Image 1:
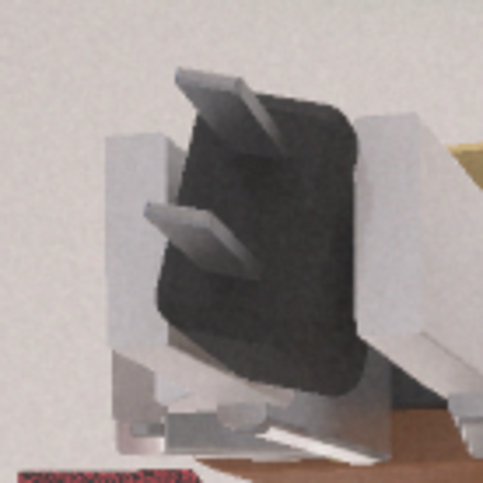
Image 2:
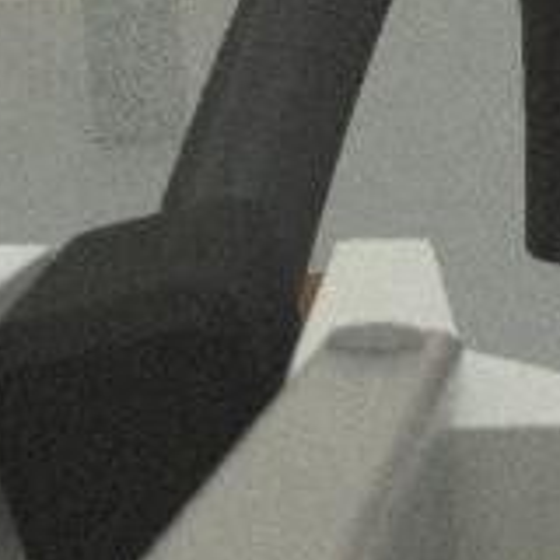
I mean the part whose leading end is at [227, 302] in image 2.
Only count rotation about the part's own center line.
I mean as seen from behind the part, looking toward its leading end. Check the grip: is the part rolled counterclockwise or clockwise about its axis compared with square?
counterclockwise
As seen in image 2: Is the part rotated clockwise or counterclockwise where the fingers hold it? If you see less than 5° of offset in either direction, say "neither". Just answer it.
counterclockwise
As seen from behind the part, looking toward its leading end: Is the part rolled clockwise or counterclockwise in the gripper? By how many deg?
counterclockwise, 13°
